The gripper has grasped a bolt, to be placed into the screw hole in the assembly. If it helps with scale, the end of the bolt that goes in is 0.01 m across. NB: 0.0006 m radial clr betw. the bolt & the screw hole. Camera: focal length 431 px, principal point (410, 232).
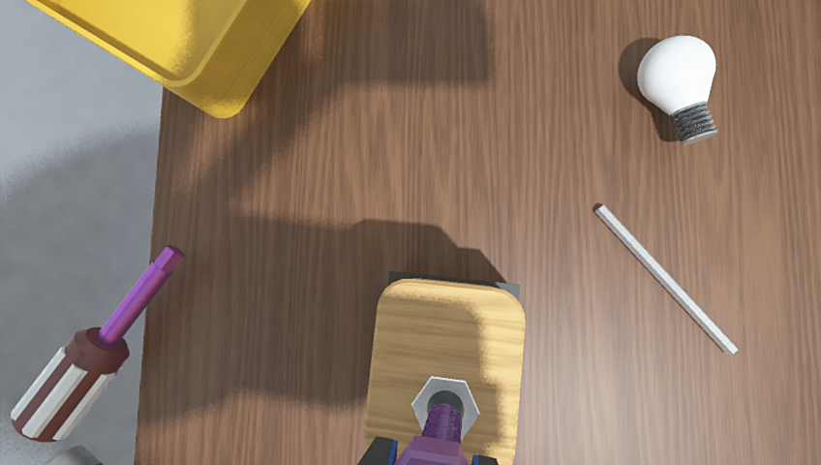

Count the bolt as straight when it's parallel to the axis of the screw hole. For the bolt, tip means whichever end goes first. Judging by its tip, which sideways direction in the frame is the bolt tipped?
Right
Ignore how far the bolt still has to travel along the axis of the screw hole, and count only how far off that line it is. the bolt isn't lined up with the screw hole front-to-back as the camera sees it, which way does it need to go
forward, toward the camera
